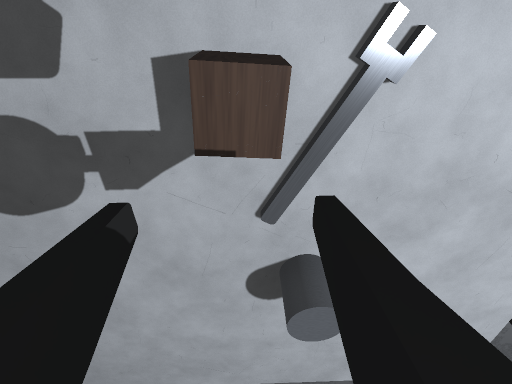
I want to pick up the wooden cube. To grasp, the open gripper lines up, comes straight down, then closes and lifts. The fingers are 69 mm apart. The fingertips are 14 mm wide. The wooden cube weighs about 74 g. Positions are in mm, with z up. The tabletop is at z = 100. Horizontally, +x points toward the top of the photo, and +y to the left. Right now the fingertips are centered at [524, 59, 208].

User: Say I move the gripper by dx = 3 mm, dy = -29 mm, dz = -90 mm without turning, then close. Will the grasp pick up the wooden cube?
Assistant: No.
